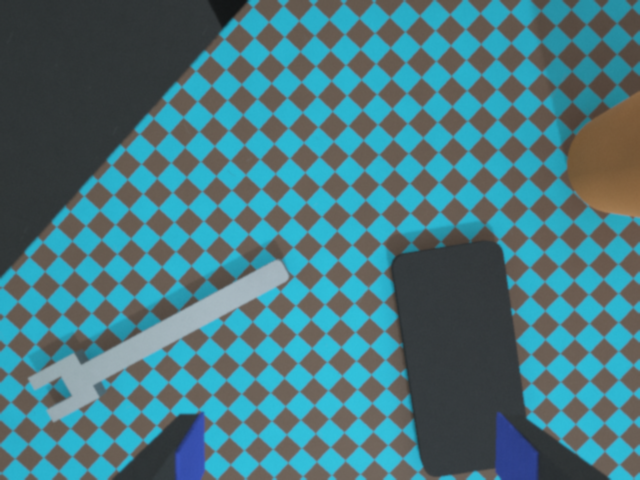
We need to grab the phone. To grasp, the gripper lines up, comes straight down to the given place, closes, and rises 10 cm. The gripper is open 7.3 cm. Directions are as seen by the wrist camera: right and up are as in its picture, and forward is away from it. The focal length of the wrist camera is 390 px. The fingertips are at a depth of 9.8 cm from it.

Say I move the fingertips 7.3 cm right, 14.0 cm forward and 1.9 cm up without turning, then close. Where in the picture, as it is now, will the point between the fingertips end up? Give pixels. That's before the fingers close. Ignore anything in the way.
(452, 291)

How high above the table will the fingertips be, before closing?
0.5 cm

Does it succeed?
Yes

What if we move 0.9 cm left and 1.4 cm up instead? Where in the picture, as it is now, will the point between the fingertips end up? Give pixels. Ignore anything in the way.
(316, 385)

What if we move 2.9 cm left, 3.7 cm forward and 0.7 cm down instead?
(259, 405)

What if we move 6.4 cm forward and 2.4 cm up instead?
(338, 305)

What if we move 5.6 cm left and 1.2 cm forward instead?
(148, 419)

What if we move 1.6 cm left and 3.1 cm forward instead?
(293, 392)

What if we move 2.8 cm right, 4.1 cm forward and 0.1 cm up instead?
(421, 380)

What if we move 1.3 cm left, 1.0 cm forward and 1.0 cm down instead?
(298, 459)
